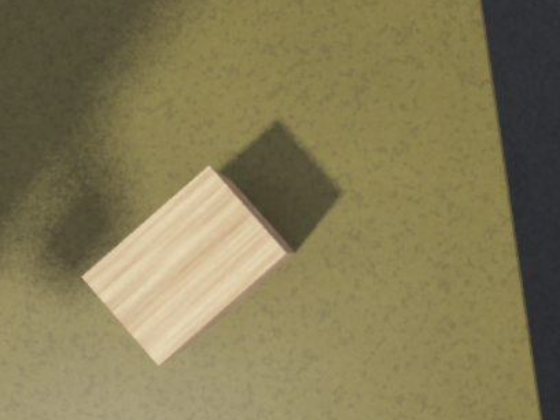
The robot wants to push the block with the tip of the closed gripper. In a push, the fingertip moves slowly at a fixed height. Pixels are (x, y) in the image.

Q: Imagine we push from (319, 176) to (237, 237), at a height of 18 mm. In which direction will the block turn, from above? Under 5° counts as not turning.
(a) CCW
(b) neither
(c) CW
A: b
